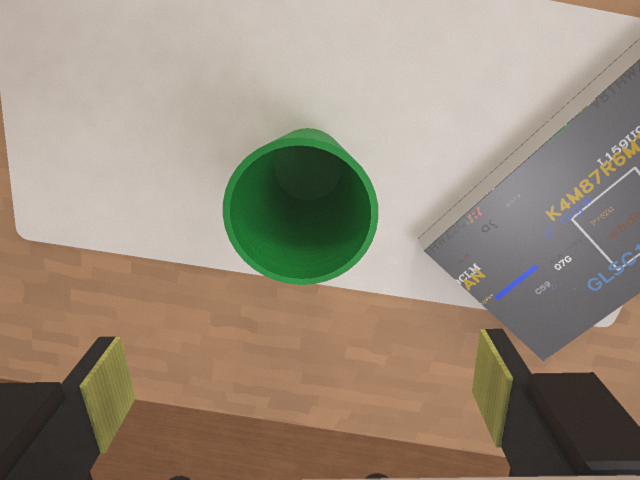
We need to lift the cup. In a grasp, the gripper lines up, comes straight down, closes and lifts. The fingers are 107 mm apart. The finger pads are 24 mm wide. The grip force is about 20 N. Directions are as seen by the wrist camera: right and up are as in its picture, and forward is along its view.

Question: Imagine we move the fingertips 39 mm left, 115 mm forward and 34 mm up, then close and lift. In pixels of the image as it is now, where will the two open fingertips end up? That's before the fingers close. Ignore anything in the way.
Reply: (148, 250) and (334, 245)

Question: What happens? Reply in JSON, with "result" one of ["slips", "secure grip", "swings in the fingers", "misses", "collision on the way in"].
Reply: {"result": "collision on the way in"}

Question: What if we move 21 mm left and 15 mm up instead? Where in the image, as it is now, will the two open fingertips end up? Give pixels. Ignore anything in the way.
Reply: (59, 319) and (405, 311)

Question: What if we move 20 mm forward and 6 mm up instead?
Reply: (153, 335) and (455, 329)

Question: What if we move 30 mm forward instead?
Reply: (163, 344) and (447, 339)

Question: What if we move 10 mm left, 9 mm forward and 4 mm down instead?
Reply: (111, 372) and (435, 366)
